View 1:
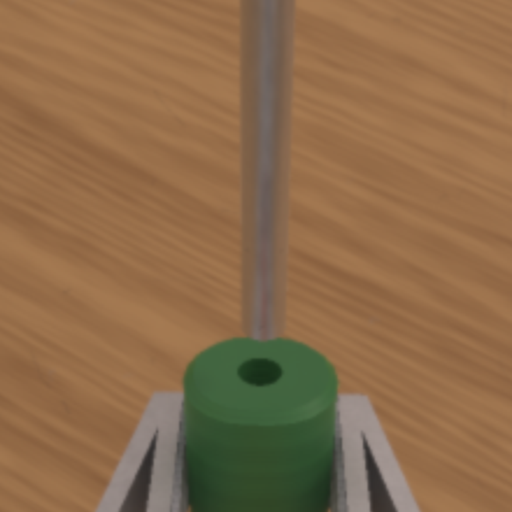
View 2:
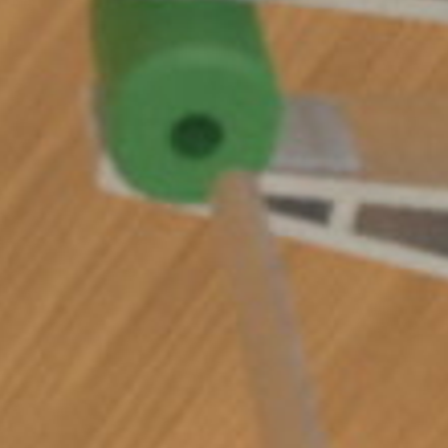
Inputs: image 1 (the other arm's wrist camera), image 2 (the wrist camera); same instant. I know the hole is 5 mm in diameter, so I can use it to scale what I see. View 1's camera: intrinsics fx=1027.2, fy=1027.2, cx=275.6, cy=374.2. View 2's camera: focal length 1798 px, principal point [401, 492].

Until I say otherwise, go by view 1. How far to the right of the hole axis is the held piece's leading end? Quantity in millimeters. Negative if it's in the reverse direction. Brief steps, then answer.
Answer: Tip at [263, 327], hole at [260, 371]
Gap along the axis ≈ 7.8 mm
Pushed straight in, it lands at [262, 384]
Its miss has a component of 2.5 px right
Scale that way ≈ 8.99 px/mm
Offset = 2.5 / 8.99 = 0.3 mm
=> 0.3
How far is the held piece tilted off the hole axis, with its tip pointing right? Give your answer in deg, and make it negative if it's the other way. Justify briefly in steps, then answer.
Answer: Tip at [263, 327]
30 mm back along its center line: [267, 49]
If it were straight, that would be at [267, 49]
The difference has a component of 0.0 px right
At about 11.44 px/mm, that's 0.0 / 11.44 = 0.0 mm
Its back end leans asin(0.0 / 30) = 0° that way
=> 0
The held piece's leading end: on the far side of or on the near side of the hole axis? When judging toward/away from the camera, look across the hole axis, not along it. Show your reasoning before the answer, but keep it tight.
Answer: View 1: tip at [263, 327], hole at [260, 371]
View 2: tip at [234, 190], hole at [196, 137]
Let g be the gap along the axis, d the offset away from view 1's camera, and s the offset to the right in view 1
s ≈ 0.3 mm
In view 1 it looks 4.7 mm out along the axis: 0.78 g + 0.62 d = 4.7
In view 2 it looks 2.2 mm across the axis (right is positive): -0.95 d + 0.32 s = 2.2
Solving: g = 7.8 mm, d = -2.2 mm
=> Near side
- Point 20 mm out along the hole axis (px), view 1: [261, 215]
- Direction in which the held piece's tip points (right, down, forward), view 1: [-0.02, 0.78, 0.62]
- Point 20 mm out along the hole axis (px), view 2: [227, 283]
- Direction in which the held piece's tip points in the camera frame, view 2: [-0.20, -0.73, 0.65]
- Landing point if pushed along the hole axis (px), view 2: [221, 136]
